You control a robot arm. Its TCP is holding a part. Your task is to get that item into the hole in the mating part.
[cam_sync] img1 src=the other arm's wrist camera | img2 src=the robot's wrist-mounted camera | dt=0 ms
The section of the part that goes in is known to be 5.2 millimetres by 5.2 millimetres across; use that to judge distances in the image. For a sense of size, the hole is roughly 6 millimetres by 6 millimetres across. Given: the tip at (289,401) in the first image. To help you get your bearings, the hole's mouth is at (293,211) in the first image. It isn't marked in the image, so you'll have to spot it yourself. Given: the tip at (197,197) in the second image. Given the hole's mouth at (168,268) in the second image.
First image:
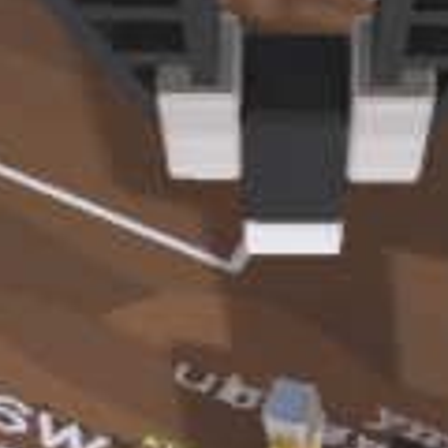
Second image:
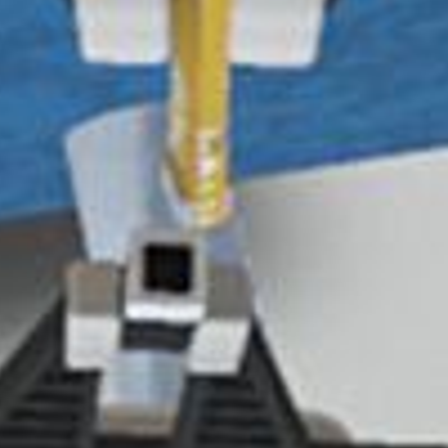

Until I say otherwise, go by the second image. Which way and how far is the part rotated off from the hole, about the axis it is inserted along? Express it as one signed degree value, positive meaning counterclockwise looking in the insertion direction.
+19°
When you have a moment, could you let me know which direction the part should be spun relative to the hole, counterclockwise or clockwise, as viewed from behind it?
Clockwise
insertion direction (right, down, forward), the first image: [-0.02, -0.51, -0.86]
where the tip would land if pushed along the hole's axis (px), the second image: (167,300)
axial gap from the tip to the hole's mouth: 39 mm
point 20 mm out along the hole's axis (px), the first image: (291,301)
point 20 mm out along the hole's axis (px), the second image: (181,217)
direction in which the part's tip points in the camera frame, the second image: [0.01, 0.38, 0.93]
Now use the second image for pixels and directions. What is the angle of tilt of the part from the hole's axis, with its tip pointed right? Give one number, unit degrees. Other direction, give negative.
5
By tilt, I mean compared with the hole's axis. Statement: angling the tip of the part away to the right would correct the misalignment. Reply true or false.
false
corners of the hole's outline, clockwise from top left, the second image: (142,241), (194,243), (193,294), (141,292)
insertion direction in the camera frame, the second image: [-0.07, 0.37, 0.93]
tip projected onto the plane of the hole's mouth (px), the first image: (291,247)
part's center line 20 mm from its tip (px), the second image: (198,125)
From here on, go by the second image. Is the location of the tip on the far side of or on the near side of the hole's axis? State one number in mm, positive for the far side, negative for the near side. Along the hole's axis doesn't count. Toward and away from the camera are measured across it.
-4
